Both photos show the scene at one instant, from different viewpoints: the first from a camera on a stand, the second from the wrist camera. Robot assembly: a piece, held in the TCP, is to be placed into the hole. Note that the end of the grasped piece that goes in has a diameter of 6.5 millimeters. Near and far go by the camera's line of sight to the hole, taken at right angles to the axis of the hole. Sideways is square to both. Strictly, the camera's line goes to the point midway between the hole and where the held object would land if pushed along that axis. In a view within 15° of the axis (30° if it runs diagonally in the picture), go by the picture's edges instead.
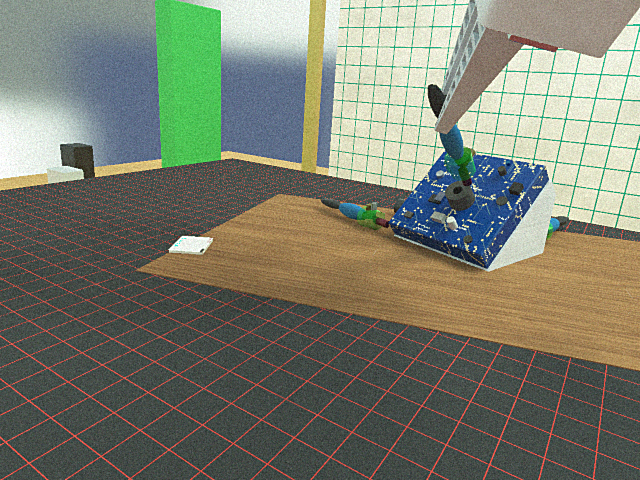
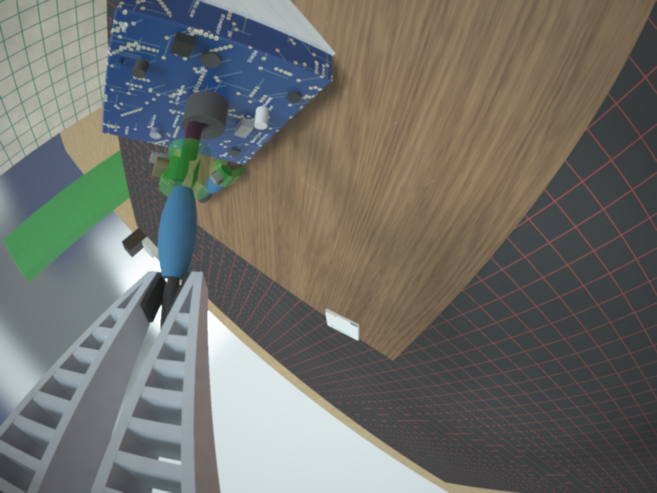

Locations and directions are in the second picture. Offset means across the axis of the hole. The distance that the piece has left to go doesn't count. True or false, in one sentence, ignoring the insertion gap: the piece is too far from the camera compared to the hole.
False, it is not too far from the camera.

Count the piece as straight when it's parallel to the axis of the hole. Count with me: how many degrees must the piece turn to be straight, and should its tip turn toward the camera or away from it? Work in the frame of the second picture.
3 degrees, toward the camera.

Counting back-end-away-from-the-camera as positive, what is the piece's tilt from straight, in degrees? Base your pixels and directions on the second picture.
-3 degrees

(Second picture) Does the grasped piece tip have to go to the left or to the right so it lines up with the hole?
right
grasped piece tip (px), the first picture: [467, 183]
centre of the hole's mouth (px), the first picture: [457, 190]
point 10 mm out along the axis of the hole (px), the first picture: [453, 181]
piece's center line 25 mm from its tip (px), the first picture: [459, 159]
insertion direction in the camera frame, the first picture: [0.49, 0.60, 0.63]
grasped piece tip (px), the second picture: [195, 125]
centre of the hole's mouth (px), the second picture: [203, 127]
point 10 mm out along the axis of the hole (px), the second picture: [199, 147]
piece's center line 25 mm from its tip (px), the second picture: [184, 180]
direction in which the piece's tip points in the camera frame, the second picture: [-0.02, -0.96, 0.28]
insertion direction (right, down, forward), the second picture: [0.00, -0.97, 0.24]
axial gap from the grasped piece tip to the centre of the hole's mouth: 4.7 mm
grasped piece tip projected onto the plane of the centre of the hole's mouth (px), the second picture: [197, 116]
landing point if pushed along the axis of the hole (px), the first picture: [469, 187]
